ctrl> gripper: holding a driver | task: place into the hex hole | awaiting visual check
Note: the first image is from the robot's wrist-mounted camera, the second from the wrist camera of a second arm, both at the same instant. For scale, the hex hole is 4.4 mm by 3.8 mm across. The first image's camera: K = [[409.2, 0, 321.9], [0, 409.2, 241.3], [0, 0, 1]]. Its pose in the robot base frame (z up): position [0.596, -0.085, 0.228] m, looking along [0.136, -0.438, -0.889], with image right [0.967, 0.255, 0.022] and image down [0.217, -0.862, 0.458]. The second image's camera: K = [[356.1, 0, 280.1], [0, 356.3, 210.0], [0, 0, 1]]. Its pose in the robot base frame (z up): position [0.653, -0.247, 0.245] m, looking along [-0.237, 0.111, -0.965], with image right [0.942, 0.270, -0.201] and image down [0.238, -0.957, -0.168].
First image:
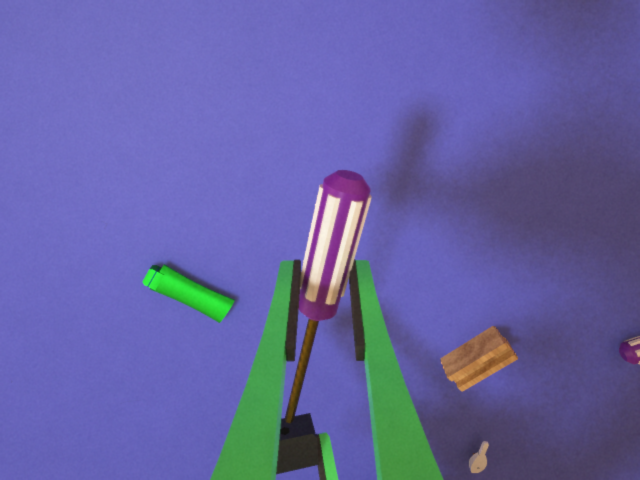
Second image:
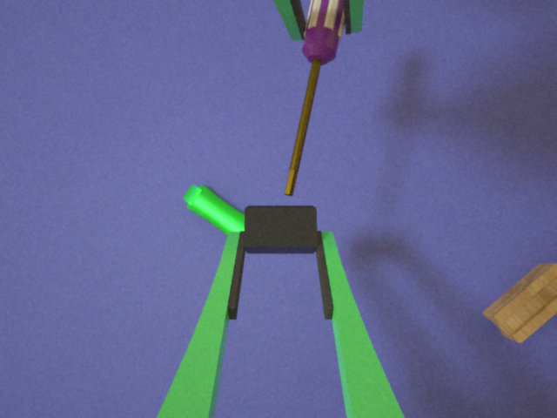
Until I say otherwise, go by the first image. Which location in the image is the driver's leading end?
[289, 419]
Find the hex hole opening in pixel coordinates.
[284, 431]
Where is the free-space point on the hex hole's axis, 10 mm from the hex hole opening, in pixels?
[282, 412]
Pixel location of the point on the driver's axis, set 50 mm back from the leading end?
[311, 327]
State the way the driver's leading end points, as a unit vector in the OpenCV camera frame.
[-0.20, 0.86, 0.47]
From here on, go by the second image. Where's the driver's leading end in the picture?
[288, 195]
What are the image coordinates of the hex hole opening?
[282, 208]
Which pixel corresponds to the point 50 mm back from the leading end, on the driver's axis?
[314, 75]
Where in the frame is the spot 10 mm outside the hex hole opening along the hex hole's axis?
[282, 184]
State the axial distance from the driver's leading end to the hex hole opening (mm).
5.5 mm
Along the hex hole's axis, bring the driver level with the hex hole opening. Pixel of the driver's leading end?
[288, 208]
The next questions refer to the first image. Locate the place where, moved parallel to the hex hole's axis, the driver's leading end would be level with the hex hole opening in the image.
[290, 430]
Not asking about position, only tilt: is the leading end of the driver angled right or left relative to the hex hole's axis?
left
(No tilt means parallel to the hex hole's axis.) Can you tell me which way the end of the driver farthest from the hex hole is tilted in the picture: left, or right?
Right
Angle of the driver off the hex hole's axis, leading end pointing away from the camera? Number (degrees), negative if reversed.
10
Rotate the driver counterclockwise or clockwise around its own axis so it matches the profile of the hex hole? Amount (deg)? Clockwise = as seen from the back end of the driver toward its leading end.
Hard to tell from this view: somewhere between 18° clockwise and 15° counterclockwise. A closer look or another angle would help.
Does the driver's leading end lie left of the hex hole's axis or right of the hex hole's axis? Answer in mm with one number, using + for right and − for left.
2.2
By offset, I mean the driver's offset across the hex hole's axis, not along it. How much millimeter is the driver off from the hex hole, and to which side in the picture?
2.2 mm to the right
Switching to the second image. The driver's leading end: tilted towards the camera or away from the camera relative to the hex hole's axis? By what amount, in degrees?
away, 11°
